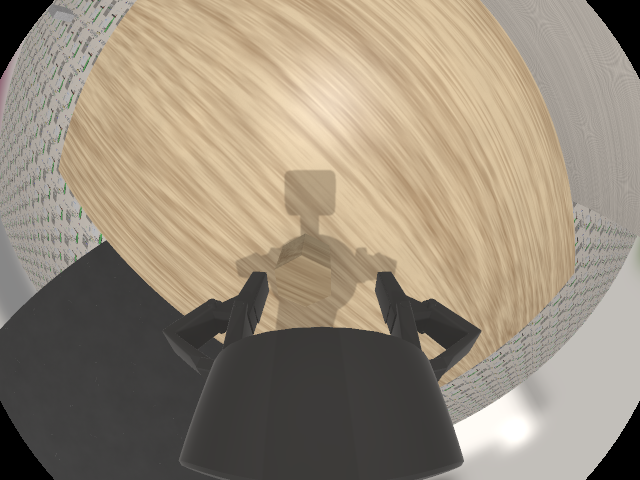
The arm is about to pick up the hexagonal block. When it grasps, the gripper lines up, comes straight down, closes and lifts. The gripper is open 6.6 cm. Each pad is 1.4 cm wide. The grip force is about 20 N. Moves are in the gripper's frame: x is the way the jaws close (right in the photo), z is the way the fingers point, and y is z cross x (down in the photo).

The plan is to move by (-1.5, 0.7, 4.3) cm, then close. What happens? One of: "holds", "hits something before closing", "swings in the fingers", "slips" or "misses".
holds

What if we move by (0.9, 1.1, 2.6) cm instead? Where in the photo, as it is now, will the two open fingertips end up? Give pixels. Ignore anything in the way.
(289, 273) and (378, 273)

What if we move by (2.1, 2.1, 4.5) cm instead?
(307, 271) and (385, 270)
